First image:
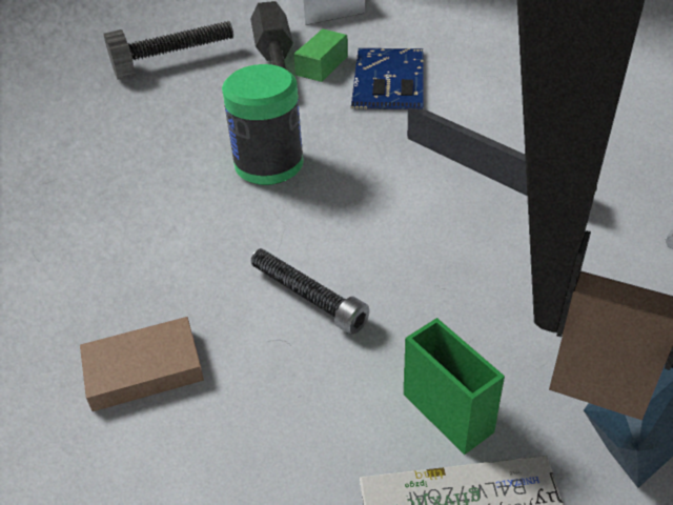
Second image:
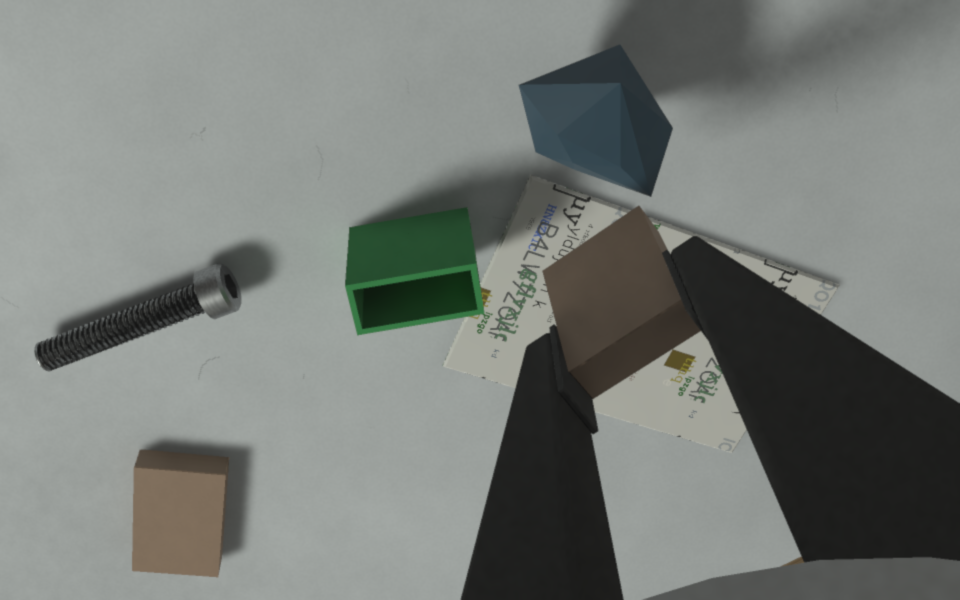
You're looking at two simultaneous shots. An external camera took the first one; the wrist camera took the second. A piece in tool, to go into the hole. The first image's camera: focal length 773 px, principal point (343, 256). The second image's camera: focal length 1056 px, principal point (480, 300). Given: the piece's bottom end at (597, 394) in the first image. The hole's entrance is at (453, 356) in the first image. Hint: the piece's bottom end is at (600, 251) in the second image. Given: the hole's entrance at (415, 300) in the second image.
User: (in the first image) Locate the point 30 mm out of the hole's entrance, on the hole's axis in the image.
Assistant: (461, 285)

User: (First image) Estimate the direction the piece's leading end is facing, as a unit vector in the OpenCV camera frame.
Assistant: [0.03, 0.72, 0.69]

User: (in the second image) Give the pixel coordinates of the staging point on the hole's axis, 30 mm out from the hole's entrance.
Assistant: (418, 376)

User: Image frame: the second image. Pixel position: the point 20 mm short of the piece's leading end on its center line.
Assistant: (618, 300)

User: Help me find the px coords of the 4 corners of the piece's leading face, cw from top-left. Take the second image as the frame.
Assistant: (541, 270), (638, 204), (658, 231), (563, 295)

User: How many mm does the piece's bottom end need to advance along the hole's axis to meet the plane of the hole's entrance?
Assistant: 13.8 mm

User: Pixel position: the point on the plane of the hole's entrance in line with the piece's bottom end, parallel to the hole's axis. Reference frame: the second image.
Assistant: (589, 221)

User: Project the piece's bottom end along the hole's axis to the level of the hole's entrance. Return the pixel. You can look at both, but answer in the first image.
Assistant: (587, 424)

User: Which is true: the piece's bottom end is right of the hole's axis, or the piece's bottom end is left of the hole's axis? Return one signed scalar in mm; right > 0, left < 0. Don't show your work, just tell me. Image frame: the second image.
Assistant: 40.4

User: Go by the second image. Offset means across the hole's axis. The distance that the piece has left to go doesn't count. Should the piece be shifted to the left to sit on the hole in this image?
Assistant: Yes

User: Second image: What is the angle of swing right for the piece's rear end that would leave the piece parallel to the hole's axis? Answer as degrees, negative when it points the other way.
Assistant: 0.0

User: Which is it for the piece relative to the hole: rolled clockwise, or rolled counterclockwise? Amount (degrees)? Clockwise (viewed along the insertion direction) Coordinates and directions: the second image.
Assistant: 28.0 degrees counterclockwise

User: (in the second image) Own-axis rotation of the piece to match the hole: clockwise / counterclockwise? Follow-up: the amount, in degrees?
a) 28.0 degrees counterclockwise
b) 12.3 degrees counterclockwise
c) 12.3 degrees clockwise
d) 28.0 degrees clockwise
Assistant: d

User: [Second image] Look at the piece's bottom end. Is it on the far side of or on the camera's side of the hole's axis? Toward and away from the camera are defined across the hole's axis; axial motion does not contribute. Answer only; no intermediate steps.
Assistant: Camera's side

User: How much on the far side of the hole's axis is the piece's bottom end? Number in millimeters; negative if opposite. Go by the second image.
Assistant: -10.9
